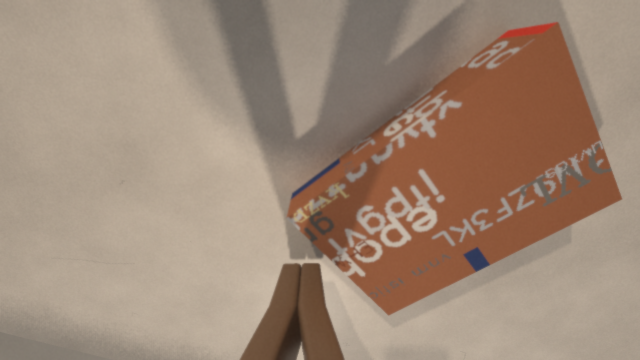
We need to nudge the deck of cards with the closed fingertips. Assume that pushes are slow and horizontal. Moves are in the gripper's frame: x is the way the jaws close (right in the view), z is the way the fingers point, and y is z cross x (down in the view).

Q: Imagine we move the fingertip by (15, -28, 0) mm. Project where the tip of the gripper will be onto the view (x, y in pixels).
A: (341, 228)

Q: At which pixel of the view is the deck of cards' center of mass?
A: (438, 195)

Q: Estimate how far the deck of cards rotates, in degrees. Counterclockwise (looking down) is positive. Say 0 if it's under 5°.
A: -15

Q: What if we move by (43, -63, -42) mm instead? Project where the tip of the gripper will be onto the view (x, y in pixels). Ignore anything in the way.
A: (553, 202)

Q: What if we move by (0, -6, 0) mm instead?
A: (302, 274)
